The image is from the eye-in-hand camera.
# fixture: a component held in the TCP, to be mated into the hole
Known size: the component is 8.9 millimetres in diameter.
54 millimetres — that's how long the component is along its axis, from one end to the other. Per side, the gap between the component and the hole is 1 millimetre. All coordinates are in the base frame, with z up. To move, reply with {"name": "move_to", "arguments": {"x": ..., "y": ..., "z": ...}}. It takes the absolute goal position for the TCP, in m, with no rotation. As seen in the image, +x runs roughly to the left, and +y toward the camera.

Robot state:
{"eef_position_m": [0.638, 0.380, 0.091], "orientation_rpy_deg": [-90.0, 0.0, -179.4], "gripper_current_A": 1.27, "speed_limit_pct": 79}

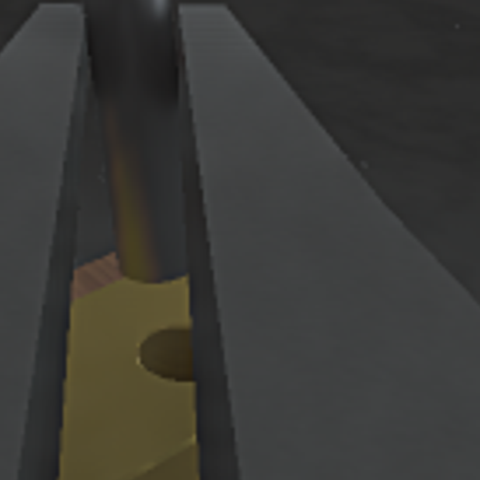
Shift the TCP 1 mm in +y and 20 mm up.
{"name": "move_to", "arguments": {"x": 0.638, "y": 0.381, "z": 0.111}}
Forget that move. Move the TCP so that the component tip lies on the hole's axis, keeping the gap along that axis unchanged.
{"name": "move_to", "arguments": {"x": 0.635, "y": 0.376, "z": 0.091}}
